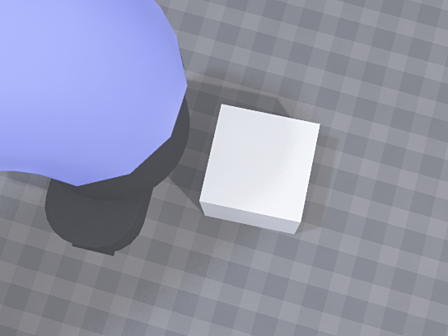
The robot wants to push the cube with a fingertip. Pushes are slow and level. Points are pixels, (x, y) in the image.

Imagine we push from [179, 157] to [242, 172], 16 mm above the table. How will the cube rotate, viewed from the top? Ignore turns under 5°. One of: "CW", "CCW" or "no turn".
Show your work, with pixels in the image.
In the image, it goes mostly right.
The center of mass is at [259, 172].
The push's line passes through the center of mass.
Pushing right, through the center of mass, slides it with almost no turn.
Answer: no turn
